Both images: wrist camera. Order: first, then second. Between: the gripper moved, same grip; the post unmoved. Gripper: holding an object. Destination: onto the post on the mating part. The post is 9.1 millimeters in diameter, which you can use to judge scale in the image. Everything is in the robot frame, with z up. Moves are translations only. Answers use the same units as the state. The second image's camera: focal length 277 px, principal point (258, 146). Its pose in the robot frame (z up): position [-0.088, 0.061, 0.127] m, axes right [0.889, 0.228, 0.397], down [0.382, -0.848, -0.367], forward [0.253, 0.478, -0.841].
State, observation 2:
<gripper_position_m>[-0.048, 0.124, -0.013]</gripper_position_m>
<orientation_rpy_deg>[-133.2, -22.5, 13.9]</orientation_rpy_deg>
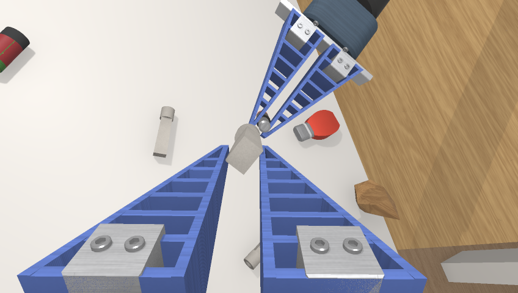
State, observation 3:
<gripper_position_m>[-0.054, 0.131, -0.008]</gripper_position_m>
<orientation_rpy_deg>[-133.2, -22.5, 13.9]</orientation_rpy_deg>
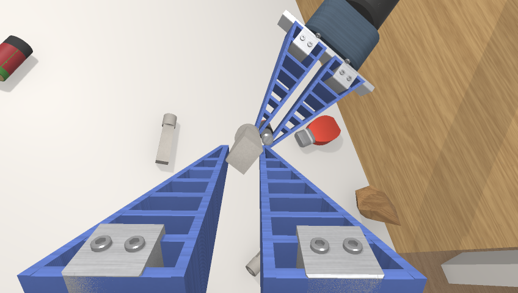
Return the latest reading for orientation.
[-133.2, -22.5, 13.9]
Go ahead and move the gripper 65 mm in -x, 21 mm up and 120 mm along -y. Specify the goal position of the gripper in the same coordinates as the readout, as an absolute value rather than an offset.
[-0.119, 0.011, 0.013]
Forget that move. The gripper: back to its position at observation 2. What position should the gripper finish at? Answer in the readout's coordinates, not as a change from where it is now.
[-0.048, 0.124, -0.013]
